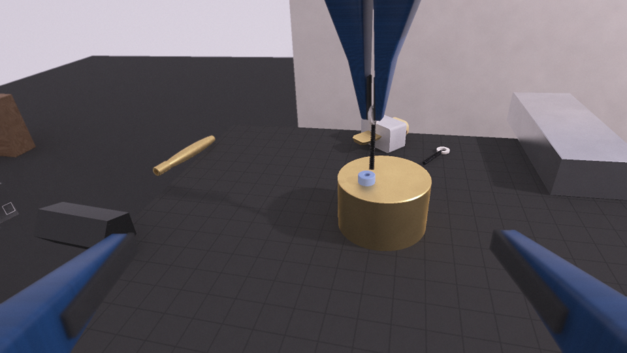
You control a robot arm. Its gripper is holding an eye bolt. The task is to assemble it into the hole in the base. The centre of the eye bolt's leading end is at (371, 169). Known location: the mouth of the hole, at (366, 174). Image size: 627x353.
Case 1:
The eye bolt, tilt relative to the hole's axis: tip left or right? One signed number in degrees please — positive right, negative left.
-1

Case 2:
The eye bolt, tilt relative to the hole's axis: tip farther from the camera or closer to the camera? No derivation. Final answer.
closer

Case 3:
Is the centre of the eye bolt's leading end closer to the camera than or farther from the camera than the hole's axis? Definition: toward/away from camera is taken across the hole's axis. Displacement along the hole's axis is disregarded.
closer

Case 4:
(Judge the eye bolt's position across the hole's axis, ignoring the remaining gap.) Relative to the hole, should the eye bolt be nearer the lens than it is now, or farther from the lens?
Farther

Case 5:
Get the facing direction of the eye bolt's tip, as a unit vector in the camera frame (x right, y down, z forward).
[-0.02, 0.98, 0.18]

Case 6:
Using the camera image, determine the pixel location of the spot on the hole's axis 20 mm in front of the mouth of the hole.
(367, 149)

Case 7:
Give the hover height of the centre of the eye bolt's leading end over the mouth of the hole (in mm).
7.5

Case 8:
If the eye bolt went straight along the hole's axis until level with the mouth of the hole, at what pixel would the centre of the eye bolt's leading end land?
(371, 178)

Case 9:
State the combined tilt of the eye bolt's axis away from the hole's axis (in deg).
20
